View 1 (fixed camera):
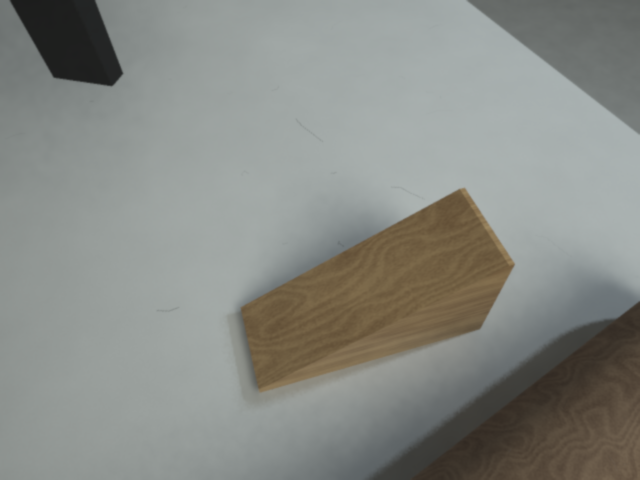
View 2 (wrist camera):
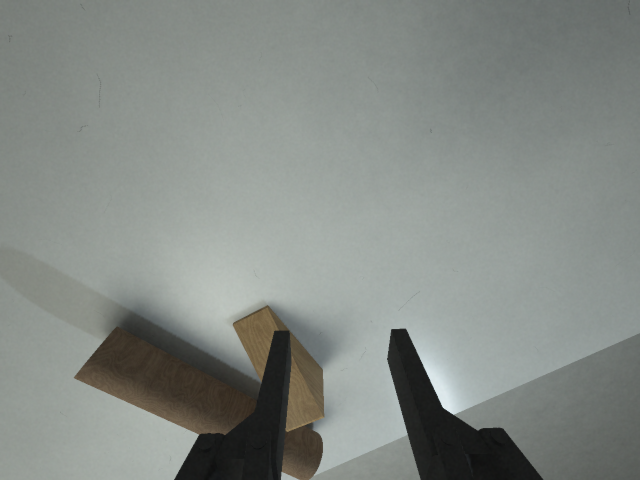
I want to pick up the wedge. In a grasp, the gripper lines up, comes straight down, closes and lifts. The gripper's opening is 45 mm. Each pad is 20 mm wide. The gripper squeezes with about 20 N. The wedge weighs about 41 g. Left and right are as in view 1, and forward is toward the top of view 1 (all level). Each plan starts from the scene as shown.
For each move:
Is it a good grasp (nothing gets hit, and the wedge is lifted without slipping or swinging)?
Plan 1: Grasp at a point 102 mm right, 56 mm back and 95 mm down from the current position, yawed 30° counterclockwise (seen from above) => No.
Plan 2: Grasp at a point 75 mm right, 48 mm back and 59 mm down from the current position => No.
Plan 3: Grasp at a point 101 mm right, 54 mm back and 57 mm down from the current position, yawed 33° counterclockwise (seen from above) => Yes.
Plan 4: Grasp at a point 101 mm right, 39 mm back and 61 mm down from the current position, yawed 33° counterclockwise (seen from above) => No.
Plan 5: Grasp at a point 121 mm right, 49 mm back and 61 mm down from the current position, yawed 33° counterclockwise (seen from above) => Yes.
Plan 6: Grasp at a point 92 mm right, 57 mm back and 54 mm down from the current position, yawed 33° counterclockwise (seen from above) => Yes.
